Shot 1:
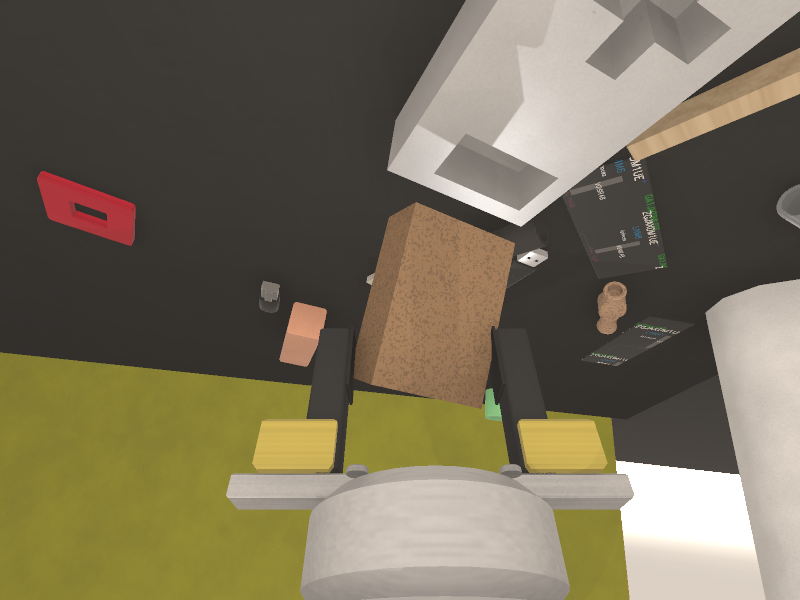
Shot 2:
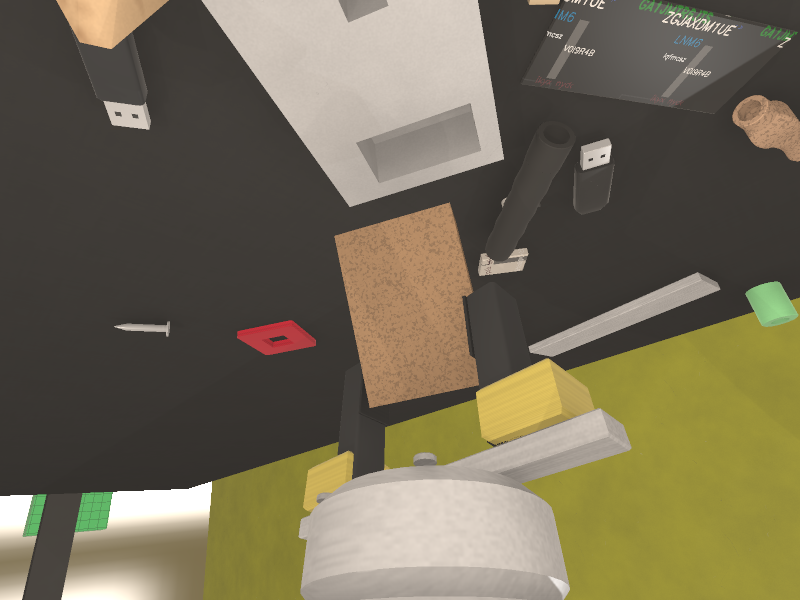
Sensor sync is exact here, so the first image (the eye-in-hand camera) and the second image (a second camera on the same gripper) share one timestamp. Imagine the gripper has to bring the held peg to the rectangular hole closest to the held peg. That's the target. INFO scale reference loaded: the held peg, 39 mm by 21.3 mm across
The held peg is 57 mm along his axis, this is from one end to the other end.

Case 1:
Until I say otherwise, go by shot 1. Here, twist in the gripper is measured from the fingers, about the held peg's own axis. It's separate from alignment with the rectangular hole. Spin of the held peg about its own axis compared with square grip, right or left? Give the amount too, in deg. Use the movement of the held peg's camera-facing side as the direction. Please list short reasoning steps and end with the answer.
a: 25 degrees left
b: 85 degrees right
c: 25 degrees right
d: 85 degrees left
Across its leading end, its midline runs from (401, 210) to (496, 248)
Square in the fingers, that would run from (396, 217) to (506, 242)
So it's rolled about 25° right
=> c
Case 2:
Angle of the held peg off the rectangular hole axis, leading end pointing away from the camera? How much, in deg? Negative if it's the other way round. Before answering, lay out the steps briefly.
If it were straight, the held peg would be seen about 54° from end-on
It's seen about 71° from end-on
Its back end leans 71 - 54 = 17° away from the camera, so its leading end points towards the camera
=> -17
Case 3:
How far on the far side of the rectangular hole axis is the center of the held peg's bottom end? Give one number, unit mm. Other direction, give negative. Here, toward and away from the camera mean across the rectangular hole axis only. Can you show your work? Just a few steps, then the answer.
Shot 1: leading end at (451, 230), rectangular hole at (495, 175)
Shot 2: leading end at (397, 228), rectangular hole at (420, 146)
Let g be the gap along the axis, d the offset away from shot 1's camera, and s the offset to the right in shot 1
s ≈ -14.6 mm
In shot 1 it looks 17.6 mm out along the axis: 0.73 g + 0.68 d + 0.04 s = 17.6
In shot 2 it looks -12.5 mm across the axis (right is positive): 0.65 d + 0.76 s = -12.5
Solving: g = 26.9 mm, d = -2.2 mm
=> -2.2
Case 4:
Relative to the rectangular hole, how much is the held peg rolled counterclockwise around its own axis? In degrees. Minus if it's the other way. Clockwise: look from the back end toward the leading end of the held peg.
-3
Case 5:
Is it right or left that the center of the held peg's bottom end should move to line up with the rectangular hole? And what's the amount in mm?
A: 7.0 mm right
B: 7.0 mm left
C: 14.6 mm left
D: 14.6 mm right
D
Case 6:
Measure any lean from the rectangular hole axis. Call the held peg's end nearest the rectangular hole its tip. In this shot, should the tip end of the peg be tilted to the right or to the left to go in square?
It should be tilted to the left.
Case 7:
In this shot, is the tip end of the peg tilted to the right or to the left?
It's tilted to the right.
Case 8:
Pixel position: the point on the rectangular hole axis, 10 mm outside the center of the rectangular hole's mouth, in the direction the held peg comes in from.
(494, 196)
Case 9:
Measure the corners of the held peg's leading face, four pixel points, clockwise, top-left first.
(389, 217), (416, 202), (515, 243), (479, 252)
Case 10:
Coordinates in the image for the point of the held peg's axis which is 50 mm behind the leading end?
(418, 372)
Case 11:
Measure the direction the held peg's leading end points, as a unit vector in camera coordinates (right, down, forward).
[0.23, -0.96, 0.15]
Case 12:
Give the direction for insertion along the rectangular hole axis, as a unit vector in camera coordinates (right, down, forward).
[0.12, -0.89, 0.45]
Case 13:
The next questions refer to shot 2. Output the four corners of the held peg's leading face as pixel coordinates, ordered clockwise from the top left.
(334, 235), (449, 202), (455, 221), (354, 249)
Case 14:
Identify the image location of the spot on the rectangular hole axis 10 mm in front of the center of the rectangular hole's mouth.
(424, 168)
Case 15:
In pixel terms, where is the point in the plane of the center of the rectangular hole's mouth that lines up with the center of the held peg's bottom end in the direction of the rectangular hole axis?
(390, 169)
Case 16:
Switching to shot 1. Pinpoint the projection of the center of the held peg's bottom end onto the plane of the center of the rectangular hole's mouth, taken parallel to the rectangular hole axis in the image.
(455, 171)
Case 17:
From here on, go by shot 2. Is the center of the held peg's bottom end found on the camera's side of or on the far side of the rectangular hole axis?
far side
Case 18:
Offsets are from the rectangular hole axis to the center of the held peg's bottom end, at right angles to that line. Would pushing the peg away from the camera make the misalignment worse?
Yes
